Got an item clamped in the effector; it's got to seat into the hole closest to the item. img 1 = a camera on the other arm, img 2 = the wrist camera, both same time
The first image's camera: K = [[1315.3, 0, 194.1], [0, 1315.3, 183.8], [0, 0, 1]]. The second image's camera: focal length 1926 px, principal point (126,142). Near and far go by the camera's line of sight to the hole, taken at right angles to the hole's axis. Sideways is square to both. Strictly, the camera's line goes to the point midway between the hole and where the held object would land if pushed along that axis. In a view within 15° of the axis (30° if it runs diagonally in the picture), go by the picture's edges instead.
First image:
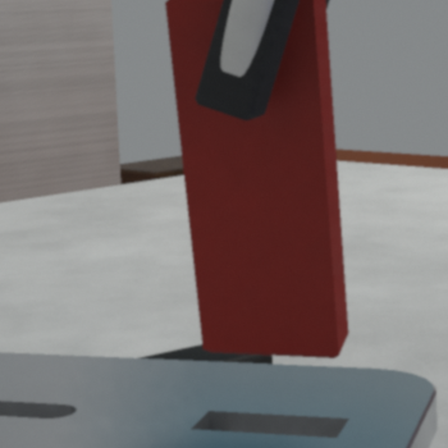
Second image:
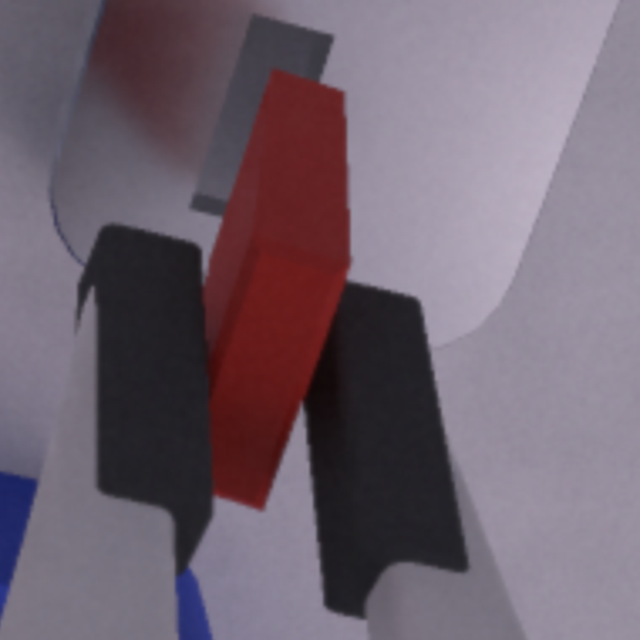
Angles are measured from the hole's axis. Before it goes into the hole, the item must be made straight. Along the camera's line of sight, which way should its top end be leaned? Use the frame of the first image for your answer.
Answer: Away from the camera

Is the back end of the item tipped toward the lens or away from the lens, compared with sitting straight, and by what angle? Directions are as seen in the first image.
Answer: Toward the lens, 12°

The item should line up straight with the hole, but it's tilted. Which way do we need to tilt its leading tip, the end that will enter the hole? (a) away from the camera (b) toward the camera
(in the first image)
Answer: b

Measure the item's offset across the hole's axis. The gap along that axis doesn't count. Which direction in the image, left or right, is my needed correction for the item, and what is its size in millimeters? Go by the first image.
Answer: Left, 1.2 mm

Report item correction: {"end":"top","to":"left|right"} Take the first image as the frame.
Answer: {"end":"top","to":"right"}
